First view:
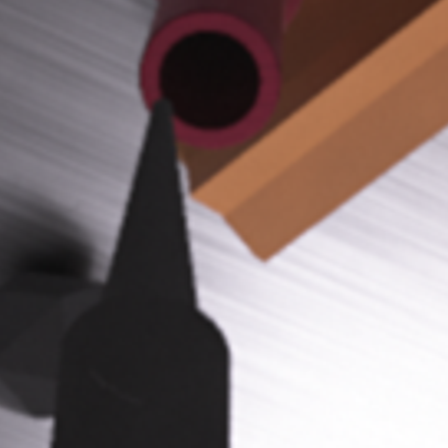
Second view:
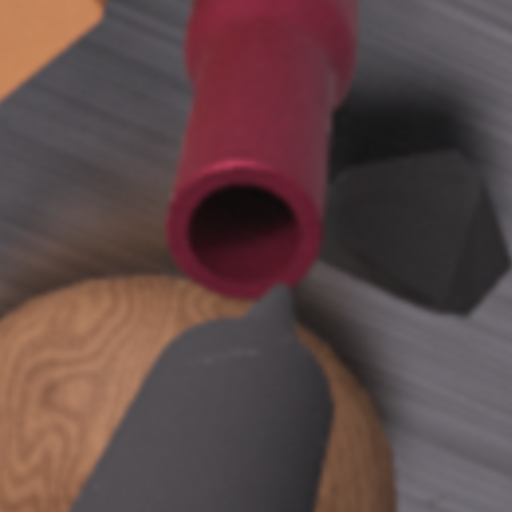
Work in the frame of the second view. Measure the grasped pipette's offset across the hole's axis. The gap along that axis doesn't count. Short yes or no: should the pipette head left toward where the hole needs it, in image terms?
Yes

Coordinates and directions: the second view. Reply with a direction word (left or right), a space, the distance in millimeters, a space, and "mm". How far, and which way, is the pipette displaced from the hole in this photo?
right 5.1 mm

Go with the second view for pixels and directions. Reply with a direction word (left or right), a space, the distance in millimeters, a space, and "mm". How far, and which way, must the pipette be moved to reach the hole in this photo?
left 5.1 mm

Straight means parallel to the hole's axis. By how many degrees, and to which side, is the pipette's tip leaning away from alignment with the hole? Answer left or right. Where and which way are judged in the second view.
4 degrees, right

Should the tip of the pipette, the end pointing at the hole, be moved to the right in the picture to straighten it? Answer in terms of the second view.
No

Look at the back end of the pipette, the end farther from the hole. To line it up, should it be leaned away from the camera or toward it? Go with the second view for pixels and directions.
Away

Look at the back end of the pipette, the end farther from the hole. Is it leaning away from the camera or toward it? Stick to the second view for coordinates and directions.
Toward it

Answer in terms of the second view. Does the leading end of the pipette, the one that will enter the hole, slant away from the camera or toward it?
away
